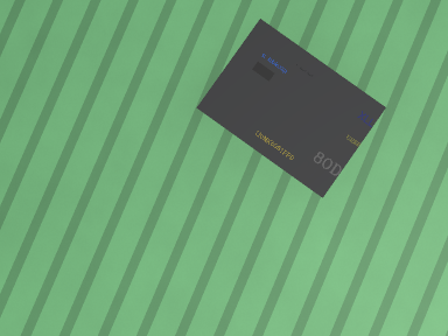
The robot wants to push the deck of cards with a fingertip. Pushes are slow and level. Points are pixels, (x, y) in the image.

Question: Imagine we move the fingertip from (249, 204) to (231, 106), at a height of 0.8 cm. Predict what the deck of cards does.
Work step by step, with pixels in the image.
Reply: In the image, it goes mostly up.
The center of mass is at (291, 106).
The push's line passes left of the center of mass.
Pushing up, left of the center of mass, turns it clockwise.
Answer: It slides, and turns clockwise by about 30° (seen from above).
